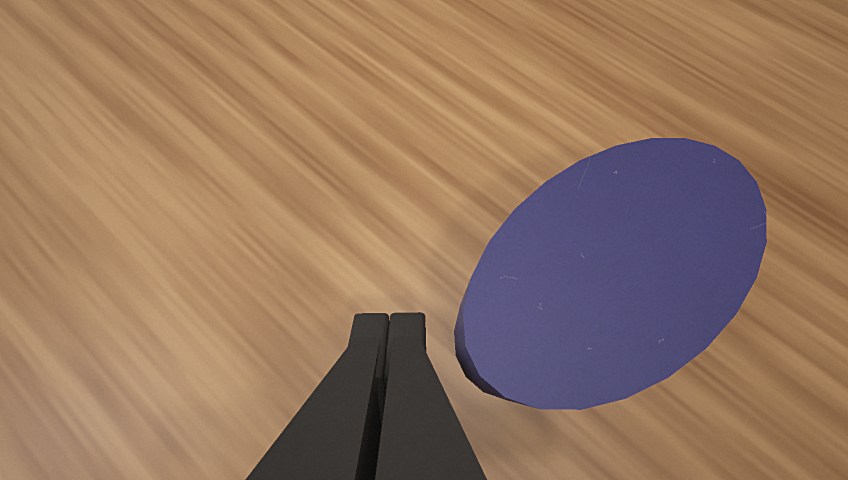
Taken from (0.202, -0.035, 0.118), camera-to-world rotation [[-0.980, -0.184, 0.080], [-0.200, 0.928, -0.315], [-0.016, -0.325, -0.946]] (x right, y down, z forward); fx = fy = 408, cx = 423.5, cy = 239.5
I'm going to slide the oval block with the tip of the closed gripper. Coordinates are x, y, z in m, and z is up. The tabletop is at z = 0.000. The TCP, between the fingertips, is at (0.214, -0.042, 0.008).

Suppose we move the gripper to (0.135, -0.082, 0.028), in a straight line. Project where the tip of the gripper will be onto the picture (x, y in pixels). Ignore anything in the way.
(752, 229)

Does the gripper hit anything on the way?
Yes.

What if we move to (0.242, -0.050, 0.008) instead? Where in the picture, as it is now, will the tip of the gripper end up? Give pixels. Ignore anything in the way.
(298, 290)
